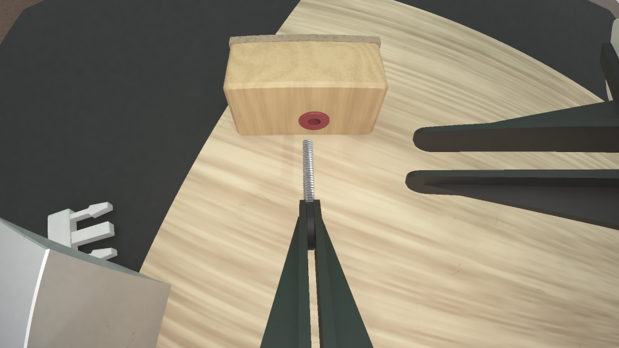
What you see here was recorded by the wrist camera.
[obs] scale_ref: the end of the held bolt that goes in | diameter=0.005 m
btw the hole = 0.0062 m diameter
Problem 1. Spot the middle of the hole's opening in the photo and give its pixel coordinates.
(314, 122)

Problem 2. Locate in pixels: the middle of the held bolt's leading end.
(307, 141)

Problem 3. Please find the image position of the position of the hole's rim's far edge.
(314, 125)

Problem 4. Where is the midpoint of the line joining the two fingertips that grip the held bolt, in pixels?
(309, 206)

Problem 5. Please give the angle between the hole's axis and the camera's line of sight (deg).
56

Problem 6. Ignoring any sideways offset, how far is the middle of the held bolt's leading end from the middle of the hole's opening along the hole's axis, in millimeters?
10.9 mm

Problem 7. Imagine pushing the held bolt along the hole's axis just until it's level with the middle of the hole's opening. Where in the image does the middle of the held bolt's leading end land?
(307, 122)

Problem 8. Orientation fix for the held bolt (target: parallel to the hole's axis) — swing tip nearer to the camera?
Yes

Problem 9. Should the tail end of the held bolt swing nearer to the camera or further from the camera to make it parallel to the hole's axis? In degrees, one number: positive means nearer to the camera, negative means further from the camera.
-3
